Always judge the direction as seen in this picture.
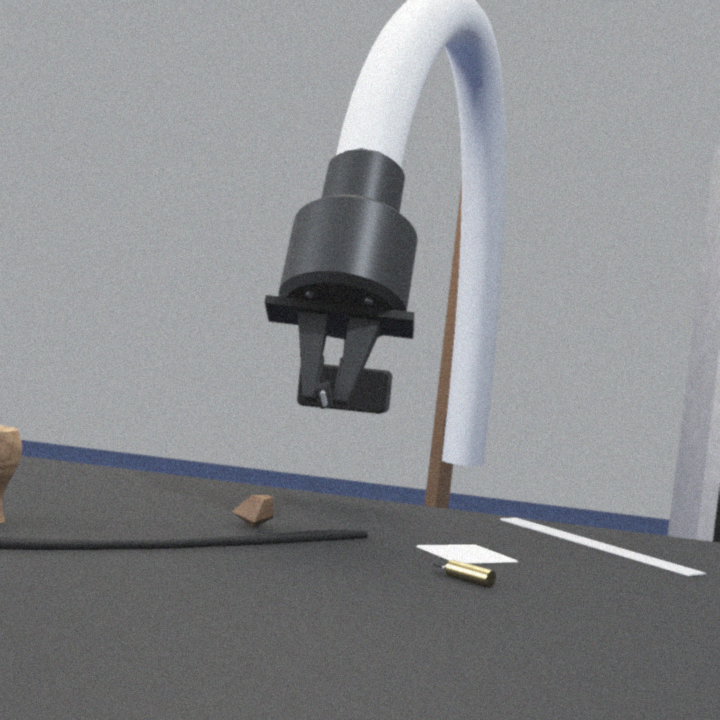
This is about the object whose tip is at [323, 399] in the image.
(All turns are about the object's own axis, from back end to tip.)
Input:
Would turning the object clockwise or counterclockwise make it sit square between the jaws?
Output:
clockwise
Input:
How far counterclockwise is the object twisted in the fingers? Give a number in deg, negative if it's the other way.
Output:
18.4
